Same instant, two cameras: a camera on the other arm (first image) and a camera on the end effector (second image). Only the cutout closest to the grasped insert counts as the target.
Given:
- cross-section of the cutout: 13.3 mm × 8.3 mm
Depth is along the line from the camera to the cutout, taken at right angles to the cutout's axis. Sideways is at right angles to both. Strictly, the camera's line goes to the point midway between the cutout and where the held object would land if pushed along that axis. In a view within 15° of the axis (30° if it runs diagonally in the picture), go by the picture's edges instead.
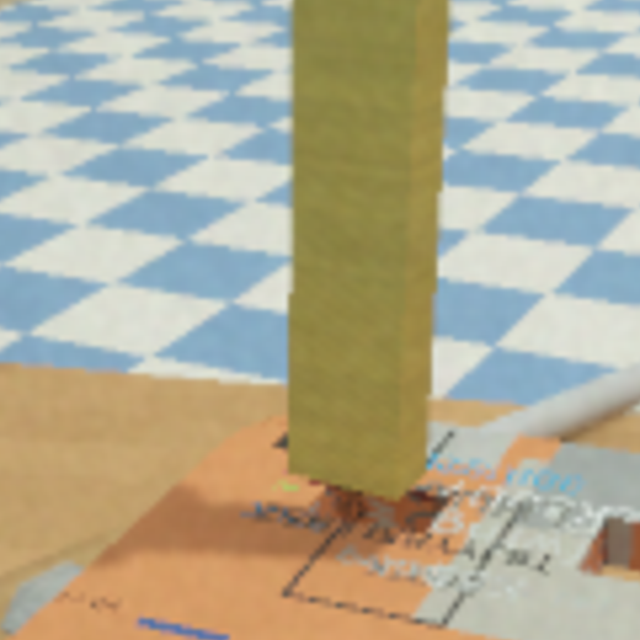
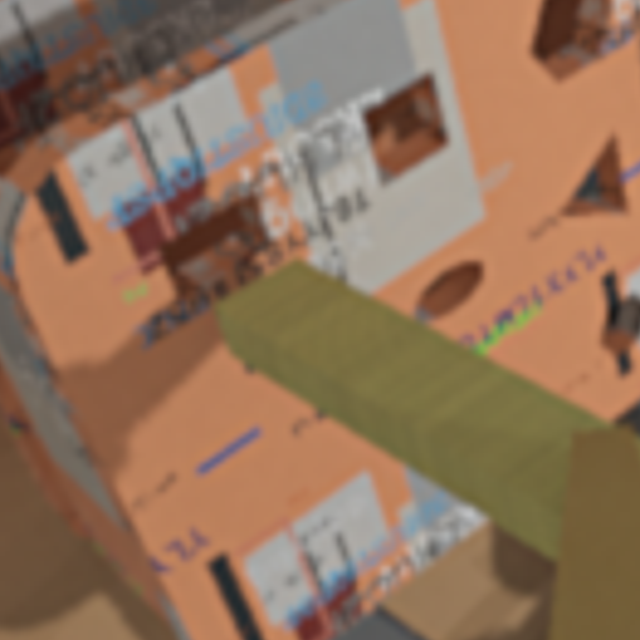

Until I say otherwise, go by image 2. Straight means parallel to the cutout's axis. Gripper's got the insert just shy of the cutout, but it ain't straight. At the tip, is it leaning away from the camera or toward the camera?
Away

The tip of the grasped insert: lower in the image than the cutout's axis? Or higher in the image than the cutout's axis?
lower

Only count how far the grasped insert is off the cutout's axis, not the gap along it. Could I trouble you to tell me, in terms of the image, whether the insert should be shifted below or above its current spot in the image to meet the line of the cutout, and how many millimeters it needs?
Above, 2 mm

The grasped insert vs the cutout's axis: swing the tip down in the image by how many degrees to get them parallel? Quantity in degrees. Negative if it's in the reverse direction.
-4.0

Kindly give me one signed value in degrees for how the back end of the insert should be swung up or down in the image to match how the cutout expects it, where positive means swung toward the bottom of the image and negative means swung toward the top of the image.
+4.0°

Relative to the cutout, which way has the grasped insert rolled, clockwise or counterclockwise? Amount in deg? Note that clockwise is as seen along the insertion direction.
clockwise, 3.9 degrees

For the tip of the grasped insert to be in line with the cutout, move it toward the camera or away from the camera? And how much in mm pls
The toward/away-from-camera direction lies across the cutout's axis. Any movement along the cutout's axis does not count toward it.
toward, 5 mm

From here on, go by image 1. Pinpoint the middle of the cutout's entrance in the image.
(379, 504)

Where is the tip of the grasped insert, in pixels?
(357, 473)

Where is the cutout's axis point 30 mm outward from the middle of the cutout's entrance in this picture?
(369, 225)

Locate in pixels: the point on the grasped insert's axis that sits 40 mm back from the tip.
(370, 54)

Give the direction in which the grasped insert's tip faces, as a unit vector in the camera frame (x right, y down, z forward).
[-0.04, 0.90, 0.43]

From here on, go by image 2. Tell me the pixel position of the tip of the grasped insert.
(264, 305)

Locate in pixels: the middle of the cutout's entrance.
(216, 246)

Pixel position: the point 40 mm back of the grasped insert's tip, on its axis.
(488, 435)

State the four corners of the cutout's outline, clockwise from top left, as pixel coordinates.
(156, 247), (253, 188), (273, 245), (179, 304)

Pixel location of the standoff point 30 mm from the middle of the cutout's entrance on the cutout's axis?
(369, 356)

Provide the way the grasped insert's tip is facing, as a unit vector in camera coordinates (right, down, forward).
[-0.69, -0.31, 0.65]

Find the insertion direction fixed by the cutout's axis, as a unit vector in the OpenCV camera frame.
[-0.68, -0.39, 0.62]

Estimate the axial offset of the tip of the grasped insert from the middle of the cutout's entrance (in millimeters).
7 mm

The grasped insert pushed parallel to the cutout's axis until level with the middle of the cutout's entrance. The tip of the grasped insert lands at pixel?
(233, 282)

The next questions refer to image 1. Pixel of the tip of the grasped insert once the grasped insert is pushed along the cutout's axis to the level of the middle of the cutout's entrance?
(359, 531)
